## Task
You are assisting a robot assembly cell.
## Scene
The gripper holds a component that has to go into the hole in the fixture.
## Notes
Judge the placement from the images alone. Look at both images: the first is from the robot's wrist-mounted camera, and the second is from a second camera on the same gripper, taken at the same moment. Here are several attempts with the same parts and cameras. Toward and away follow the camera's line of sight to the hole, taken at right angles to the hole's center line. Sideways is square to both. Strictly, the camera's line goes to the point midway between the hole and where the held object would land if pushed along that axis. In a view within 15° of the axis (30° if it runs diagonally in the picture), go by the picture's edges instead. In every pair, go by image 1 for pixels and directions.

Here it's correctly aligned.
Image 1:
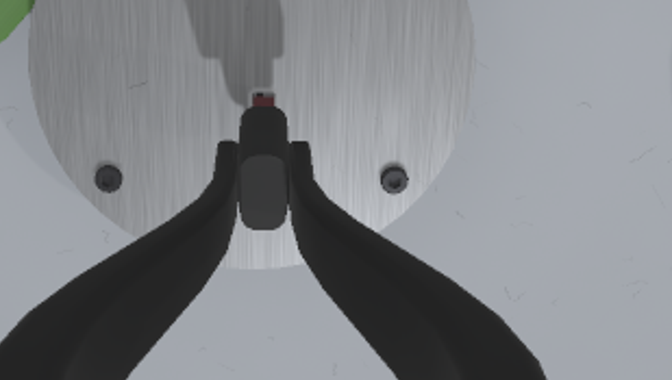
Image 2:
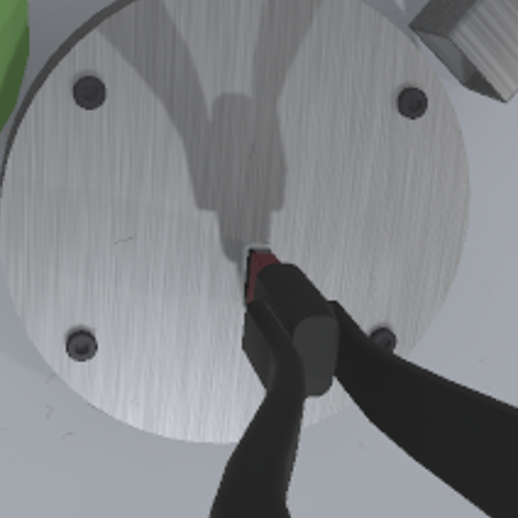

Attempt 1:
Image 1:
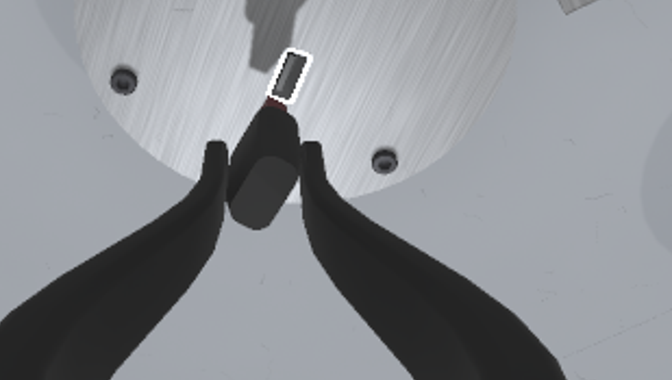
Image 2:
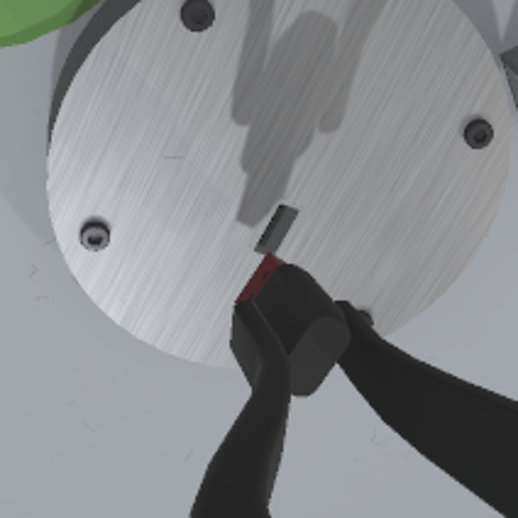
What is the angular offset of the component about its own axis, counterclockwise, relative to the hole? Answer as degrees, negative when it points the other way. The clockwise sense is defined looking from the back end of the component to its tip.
-10
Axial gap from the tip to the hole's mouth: 12 mm

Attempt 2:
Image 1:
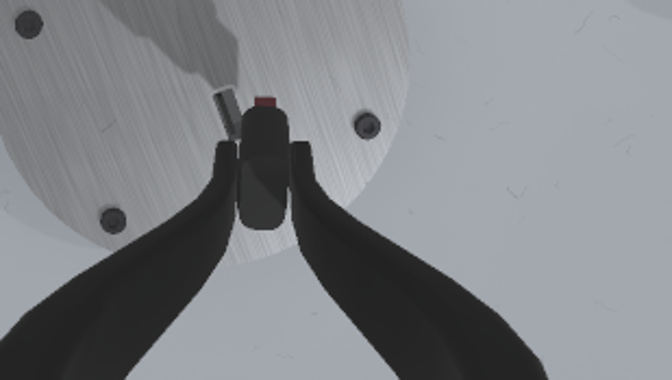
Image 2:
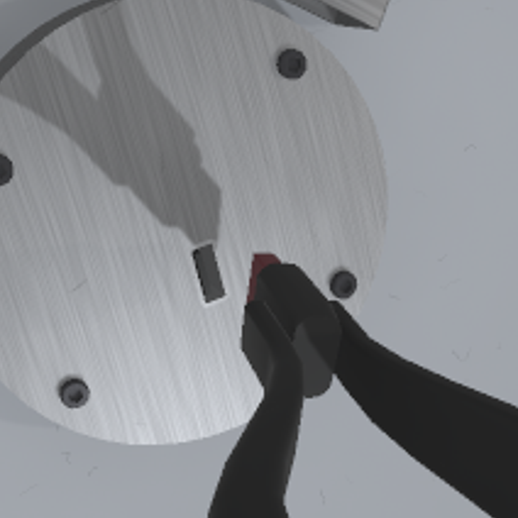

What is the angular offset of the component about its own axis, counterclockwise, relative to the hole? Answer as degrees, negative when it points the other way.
-22
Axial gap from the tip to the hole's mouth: 14 mm

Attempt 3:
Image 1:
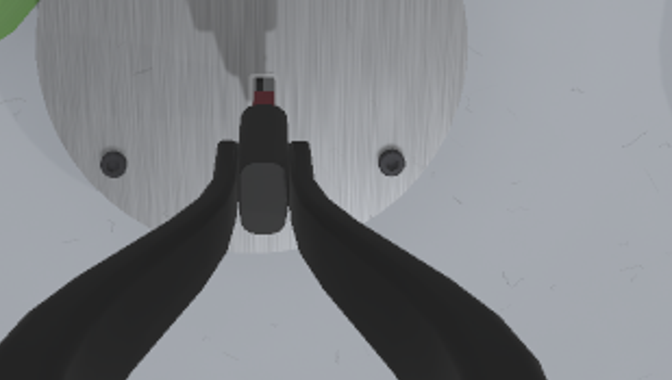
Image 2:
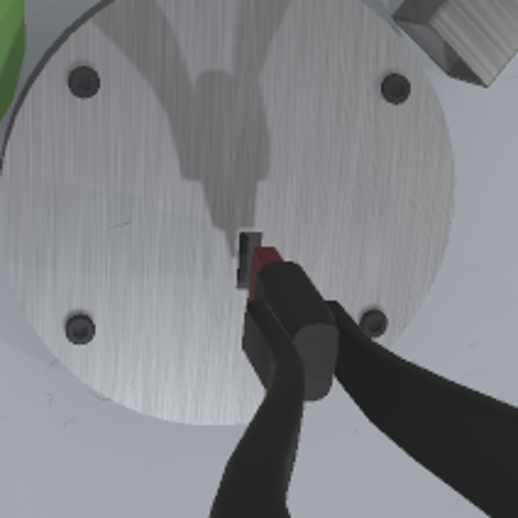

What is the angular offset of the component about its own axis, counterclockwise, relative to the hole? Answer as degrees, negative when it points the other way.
-1
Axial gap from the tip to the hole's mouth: 9 mm

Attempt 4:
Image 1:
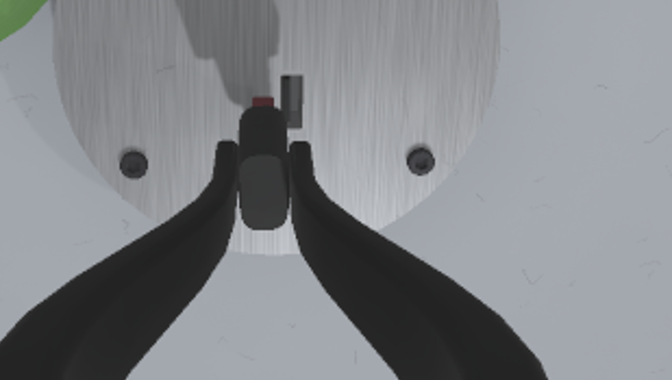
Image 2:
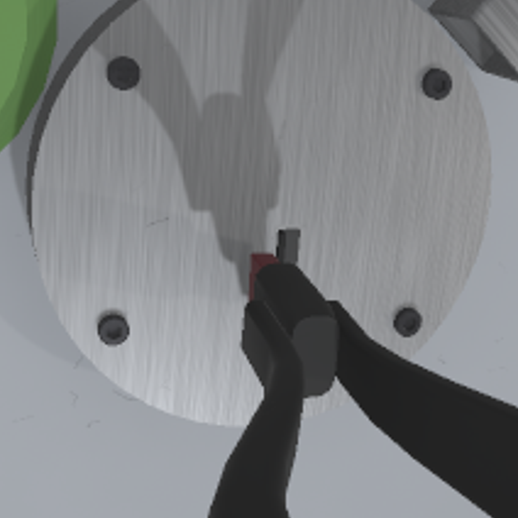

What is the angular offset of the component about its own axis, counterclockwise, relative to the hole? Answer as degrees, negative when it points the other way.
+2
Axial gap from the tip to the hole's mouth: 3 mm

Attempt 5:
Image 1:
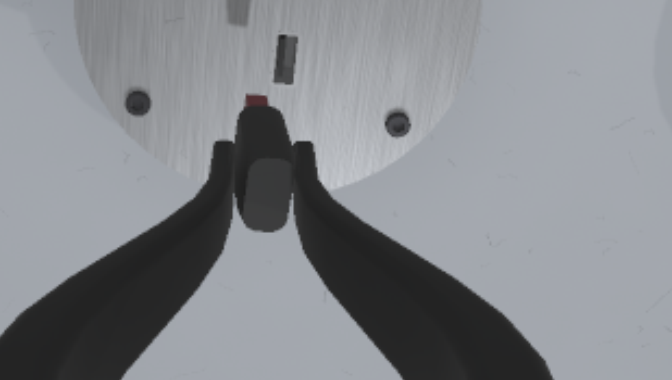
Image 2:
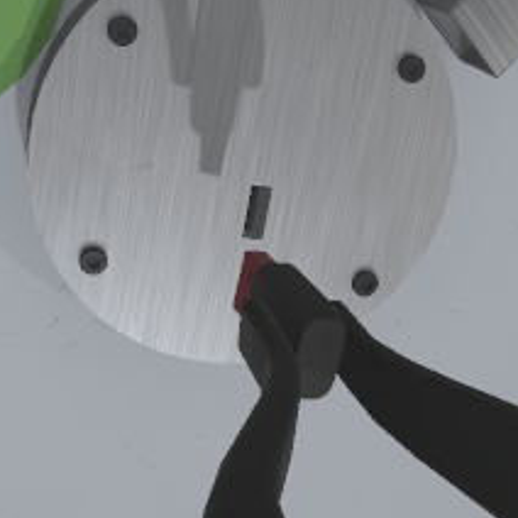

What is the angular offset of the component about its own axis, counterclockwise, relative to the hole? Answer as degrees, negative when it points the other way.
-3
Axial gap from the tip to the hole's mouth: 24 mm
